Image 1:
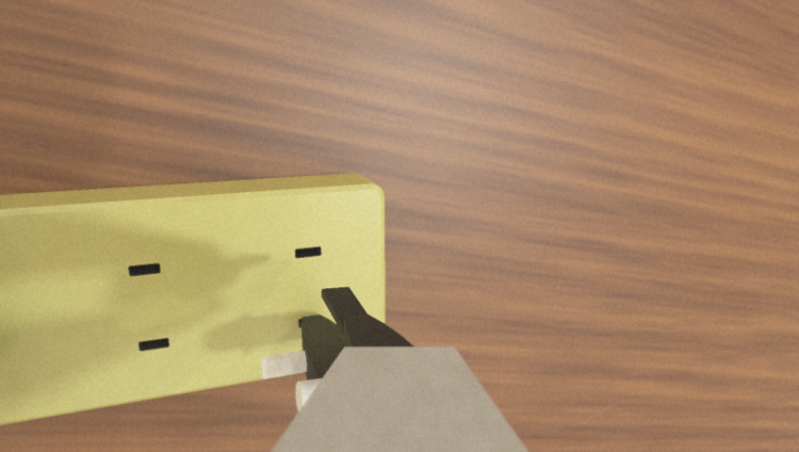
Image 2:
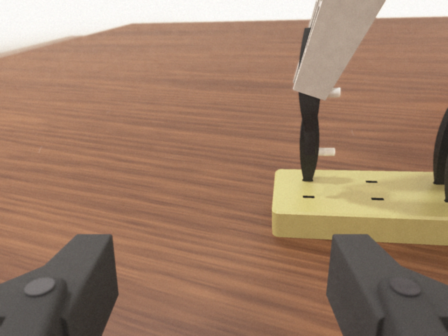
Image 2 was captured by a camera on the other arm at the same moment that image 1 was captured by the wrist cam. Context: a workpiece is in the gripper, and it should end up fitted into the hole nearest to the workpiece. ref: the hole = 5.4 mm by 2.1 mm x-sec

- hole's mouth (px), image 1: [308, 252]
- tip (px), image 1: [335, 291]
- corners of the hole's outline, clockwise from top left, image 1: [294, 248], [321, 246], [321, 255], [295, 258]
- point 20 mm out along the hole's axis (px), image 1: [331, 287]
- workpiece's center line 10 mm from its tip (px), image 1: [353, 320]
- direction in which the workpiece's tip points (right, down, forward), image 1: [-0.37, -0.34, 0.87]
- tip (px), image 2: [309, 154]
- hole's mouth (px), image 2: [308, 196]
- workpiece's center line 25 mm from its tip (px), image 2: [309, 97]
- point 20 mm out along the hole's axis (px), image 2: [310, 158]
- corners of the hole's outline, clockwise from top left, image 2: [302, 195], [314, 195], [314, 198], [302, 197]
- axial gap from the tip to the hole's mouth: 21.9 mm
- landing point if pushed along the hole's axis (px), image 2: [308, 196]
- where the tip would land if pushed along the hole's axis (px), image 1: [309, 252]

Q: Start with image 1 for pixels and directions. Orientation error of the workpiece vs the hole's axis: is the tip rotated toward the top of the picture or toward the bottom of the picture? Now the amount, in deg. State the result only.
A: 5° up

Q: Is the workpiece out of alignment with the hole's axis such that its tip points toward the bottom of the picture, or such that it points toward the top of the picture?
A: up

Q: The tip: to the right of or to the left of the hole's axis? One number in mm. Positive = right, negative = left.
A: 0.2

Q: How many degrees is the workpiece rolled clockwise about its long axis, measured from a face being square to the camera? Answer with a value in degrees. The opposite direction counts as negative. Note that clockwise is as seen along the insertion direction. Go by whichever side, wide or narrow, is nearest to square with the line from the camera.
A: 32

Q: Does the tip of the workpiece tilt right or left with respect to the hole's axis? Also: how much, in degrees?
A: 2° left

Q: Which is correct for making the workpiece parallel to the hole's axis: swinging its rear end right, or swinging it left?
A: left

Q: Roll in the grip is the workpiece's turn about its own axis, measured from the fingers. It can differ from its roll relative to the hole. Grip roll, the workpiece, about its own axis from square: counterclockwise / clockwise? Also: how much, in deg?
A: 4° clockwise

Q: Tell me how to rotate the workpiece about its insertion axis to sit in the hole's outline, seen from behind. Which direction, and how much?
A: Counterclockwise, 4 degrees

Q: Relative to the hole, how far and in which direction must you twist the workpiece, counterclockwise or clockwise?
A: Twist it 4° counterclockwise.

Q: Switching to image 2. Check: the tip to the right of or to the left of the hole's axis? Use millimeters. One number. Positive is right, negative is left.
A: -0.2

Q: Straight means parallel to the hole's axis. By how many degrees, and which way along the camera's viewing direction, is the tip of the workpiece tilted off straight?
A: 5° toward the camera

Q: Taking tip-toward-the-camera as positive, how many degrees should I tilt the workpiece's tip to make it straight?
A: -5 degrees
